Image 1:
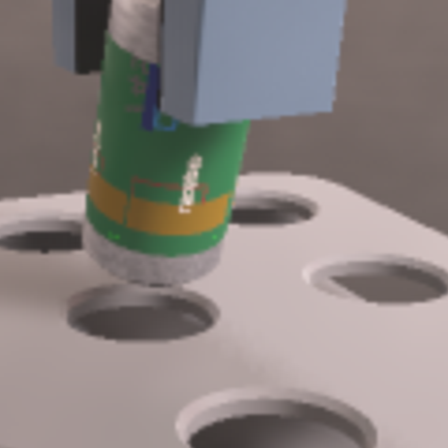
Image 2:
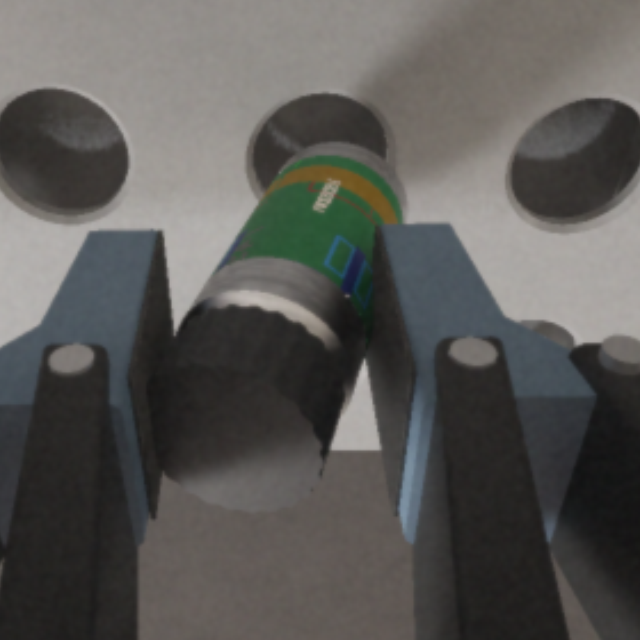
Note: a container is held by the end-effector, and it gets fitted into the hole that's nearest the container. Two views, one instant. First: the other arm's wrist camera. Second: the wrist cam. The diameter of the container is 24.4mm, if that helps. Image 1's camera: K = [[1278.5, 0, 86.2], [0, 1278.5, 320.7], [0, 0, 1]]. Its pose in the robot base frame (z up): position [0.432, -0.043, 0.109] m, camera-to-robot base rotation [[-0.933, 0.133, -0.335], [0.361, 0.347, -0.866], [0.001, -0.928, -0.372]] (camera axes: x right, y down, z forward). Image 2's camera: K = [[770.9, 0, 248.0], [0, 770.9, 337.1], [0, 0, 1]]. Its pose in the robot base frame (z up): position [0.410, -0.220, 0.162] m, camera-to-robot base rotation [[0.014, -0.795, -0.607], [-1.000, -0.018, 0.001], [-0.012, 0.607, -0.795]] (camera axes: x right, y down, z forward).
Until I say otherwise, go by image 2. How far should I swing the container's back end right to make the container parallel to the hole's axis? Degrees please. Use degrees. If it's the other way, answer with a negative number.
17
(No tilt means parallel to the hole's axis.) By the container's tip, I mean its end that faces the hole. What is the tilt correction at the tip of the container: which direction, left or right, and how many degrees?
Left, 17°
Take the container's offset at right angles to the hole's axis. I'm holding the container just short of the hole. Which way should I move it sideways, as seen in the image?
Left.
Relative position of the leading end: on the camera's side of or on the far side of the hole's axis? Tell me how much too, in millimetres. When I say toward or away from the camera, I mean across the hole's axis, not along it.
4.0 mm to the far side
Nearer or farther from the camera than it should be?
farther
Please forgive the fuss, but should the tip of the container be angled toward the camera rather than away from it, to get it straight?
Yes
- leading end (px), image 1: x=150, y=252
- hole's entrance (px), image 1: x=139, y=311
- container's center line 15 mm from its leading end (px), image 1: x=162, y=178
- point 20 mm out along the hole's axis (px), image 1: x=141, y=200
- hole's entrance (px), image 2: x=320, y=163
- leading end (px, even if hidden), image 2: x=341, y=202
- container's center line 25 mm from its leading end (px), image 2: x=306, y=274
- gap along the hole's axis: 9.3 mm
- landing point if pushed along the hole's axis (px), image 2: x=337, y=179
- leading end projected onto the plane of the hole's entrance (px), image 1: x=149, y=302
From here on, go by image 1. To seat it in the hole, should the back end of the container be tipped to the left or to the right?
left
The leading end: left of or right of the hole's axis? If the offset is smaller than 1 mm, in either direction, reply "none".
right
